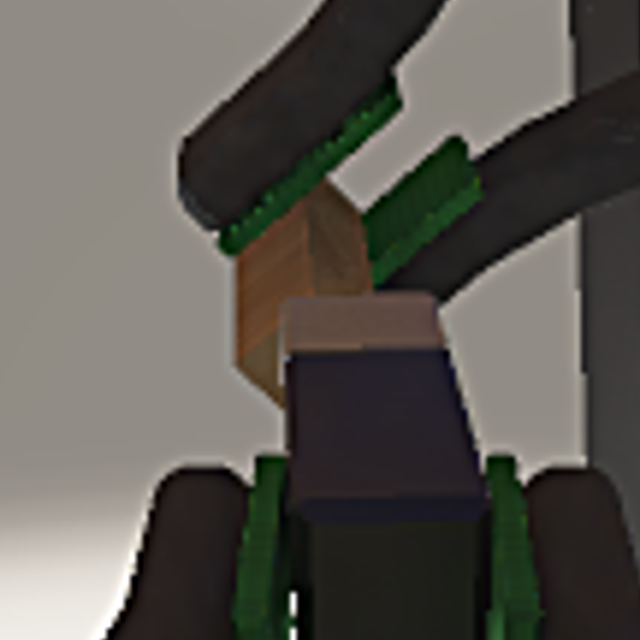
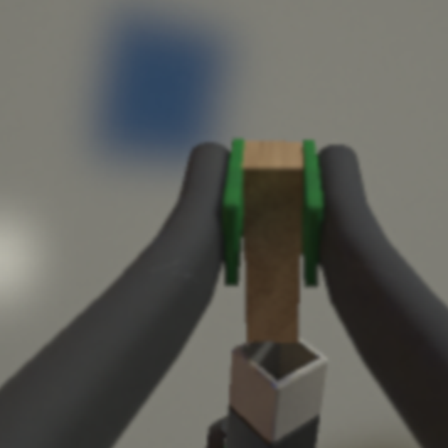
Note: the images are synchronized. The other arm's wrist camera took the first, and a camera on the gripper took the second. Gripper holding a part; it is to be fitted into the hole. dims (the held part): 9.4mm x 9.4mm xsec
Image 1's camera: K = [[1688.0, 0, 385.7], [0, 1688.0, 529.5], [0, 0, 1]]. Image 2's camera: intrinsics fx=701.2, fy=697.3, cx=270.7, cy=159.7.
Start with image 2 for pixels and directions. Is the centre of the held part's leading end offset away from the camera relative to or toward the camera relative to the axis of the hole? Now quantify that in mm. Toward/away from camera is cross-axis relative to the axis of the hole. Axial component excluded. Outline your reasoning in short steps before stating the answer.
Image 2: leading end at (272, 324), hole at (280, 353)
Image 1: leading end at (310, 367), hole at (358, 365)
Let g be the gap along the axis, d the offset away from image 2's camera, and s the offset to the right in image 2
s ≈ -1.9 mm
In image 2 it looks 5.0 mm out along the axis: 0.78 g + 0.63 d + 0.01 s = 5.0
In image 1 it looks 0.5 mm out along the axis: 0.38 g - 0.56 d - 0.74 s = 0.5
Solving: g = 3.3 mm, d = 3.9 mm
=> Away, 3.9 mm

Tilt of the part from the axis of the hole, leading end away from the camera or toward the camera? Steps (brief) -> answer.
Leading end at (272, 324)
30 mm back along its center line: (272, 182)
If it were straight, that would be at (286, 178)
The difference has a component of 5.1 px toward the camera
At about 2.56 px/mm, that's 5.1 / 2.56 = 2.0 mm
Its tail end leans asin(2.0 / 30) = 4° that way, so its leading end points away from the camera
=> Away

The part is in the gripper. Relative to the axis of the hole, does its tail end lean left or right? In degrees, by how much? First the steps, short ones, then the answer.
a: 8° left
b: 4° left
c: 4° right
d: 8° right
Leading end at (272, 324)
30 mm back along its center line: (272, 182)
If it were straight, that would be at (286, 178)
The difference has a component of 12.9 px left
At about 6.03 px/mm, that's 12.9 / 6.03 = 2.1 mm
Its tail end leans asin(2.1 / 30) = 4° that way, so its leading end points right
=> b

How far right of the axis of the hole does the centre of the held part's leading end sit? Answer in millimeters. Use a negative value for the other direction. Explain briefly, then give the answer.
Leading end at (272, 324), hole at (280, 353)
Gap along the axis ≈ 3.3 mm
Pushed straight in, it lands at (271, 339)
Its miss has a component of 10.4 px left
Scale that way ≈ 5.45 px/mm
Offset = 10.4 / 5.45 = 1.9 mm
=> -1.9

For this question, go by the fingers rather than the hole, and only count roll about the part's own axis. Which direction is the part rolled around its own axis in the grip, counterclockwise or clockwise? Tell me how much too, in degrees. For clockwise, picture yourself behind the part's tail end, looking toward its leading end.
0°
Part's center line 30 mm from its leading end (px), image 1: (299, 230)
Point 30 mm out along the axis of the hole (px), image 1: (341, 253)
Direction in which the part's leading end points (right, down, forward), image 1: [0.08, 0.55, -0.83]
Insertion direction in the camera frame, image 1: [0.07, 0.46, -0.88]
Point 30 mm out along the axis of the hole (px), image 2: (295, 207)
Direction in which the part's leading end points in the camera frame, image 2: [0.00, 0.89, 0.46]
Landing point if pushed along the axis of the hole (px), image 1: (311, 382)
